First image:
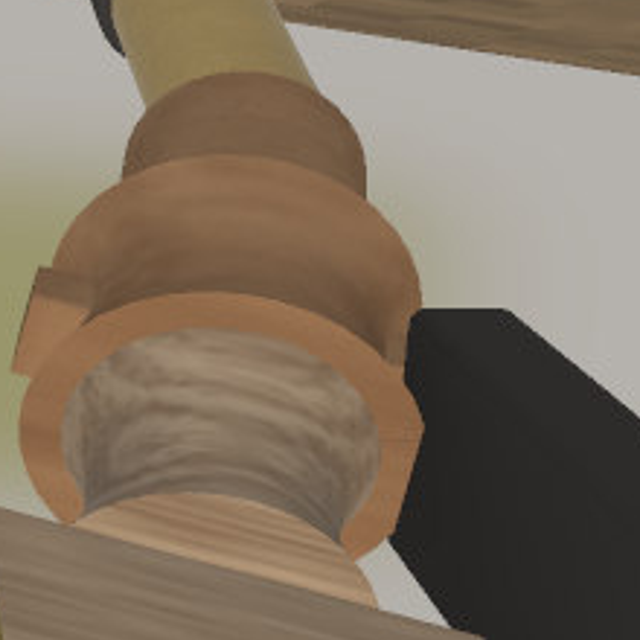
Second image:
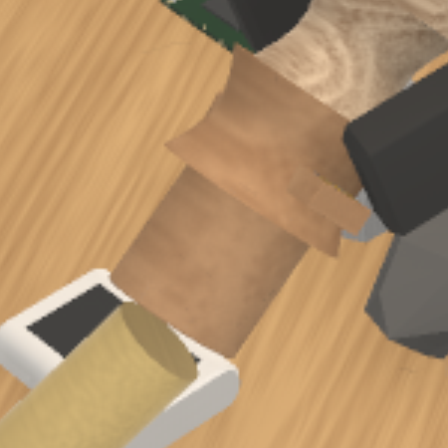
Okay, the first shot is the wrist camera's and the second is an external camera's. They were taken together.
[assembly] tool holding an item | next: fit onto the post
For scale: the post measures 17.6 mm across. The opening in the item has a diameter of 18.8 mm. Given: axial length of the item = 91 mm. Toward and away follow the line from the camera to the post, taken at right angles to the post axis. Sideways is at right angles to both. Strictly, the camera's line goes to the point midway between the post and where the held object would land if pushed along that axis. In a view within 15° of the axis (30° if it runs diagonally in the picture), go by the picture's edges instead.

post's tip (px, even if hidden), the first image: x=250, y=148
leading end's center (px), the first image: x=243, y=171
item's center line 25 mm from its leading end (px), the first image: x=229, y=320
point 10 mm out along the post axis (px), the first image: x=275, y=205
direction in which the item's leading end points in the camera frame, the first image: [0.22, -0.61, 0.76]
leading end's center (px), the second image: x=170, y=318
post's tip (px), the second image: x=159, y=341
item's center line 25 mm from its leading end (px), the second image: x=258, y=190
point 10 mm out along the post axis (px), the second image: x=203, y=299
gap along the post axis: 4 mm
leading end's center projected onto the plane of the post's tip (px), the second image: x=154, y=333
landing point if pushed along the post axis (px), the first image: x=234, y=150
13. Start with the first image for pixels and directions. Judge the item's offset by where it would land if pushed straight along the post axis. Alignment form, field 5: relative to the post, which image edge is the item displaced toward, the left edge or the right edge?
Left edge
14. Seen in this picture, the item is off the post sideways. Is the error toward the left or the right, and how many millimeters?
Toward the left, 2 mm
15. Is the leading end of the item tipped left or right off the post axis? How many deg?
15° right
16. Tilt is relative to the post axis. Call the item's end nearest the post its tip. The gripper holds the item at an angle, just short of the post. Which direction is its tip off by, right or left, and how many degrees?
Right, 15 degrees
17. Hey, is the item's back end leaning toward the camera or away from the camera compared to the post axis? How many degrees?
9° toward
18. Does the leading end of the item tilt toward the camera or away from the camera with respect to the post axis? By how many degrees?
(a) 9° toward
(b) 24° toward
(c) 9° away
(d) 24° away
c
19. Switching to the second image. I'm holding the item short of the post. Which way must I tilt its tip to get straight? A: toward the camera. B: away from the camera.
B
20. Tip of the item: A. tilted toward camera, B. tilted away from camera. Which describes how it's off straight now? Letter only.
A
